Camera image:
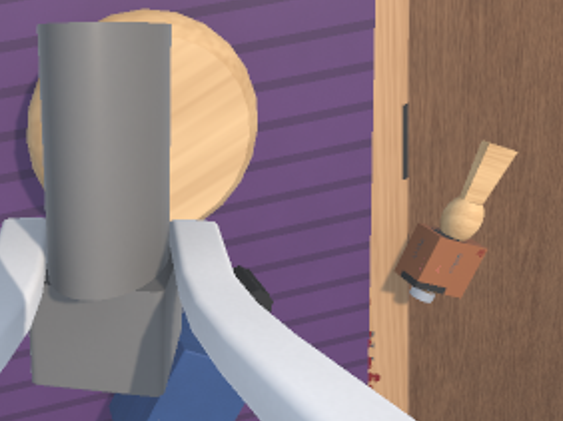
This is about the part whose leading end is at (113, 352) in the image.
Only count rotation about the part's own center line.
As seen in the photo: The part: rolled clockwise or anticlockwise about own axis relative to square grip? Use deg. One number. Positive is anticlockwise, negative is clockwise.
-13
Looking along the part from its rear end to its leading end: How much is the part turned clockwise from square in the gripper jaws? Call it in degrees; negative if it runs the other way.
13
